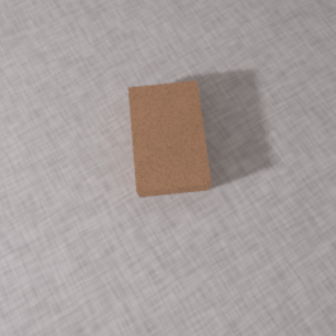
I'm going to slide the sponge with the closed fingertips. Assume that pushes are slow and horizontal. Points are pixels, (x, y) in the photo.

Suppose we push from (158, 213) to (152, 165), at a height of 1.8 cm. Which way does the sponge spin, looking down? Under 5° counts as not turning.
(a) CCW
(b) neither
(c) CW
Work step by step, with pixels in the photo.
In the photo, it goes mostly up.
The center of mass is at (168, 139).
The push's line passes left of the center of mass.
Pushing up, left of the center of mass, turns it clockwise.
Answer: c
